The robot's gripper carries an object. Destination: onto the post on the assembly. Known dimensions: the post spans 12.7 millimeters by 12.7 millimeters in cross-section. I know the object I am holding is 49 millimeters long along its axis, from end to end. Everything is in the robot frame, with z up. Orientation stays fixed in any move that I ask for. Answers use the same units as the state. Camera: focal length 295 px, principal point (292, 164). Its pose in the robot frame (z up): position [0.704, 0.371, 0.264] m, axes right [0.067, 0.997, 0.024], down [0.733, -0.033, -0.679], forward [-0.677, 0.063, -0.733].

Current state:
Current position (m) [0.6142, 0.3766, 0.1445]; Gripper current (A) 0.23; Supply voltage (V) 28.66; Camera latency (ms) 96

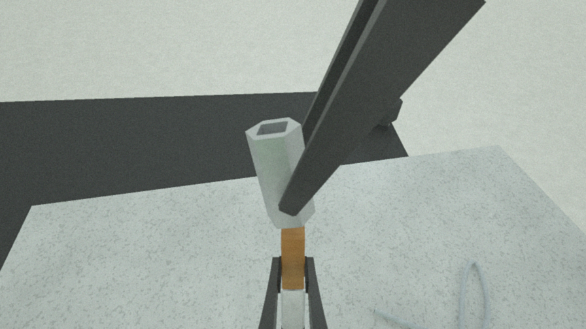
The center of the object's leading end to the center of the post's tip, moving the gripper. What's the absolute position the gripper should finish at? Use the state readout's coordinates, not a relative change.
[0.6193, 0.3772, 0.1357]
